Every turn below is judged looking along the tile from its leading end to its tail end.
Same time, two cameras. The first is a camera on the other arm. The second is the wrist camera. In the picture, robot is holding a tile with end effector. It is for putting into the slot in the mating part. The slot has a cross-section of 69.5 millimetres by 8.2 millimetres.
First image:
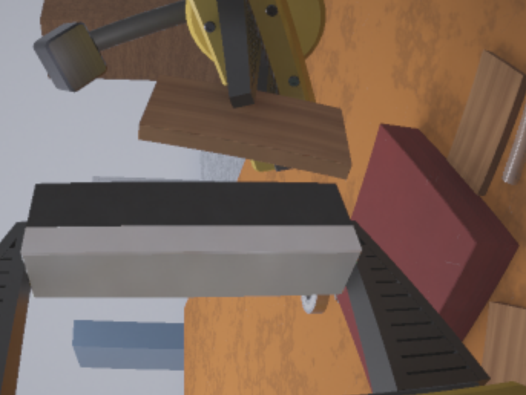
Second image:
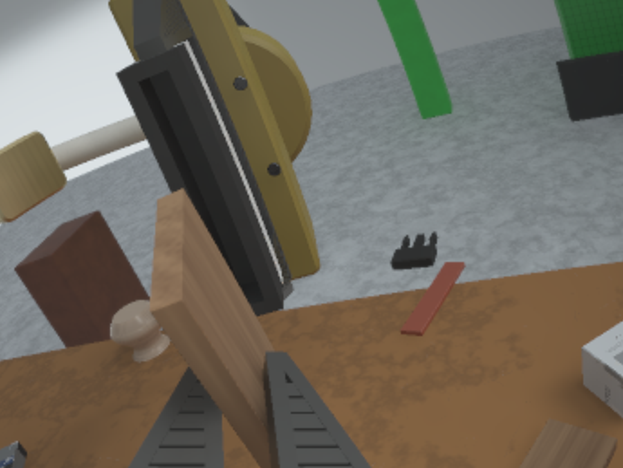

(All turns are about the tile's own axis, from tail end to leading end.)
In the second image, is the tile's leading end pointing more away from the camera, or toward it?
away

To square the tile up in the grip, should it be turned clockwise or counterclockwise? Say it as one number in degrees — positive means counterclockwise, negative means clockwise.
26.5

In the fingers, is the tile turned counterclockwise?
no
